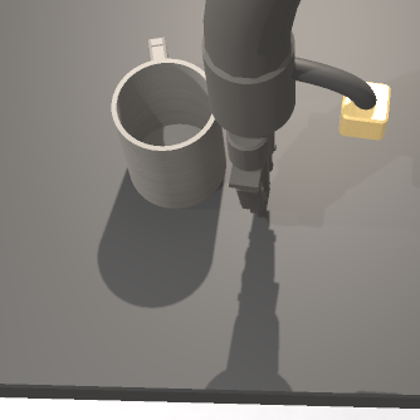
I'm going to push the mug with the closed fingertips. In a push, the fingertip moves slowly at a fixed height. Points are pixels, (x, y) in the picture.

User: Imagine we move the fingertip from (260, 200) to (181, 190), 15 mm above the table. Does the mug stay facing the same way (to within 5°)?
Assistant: No.
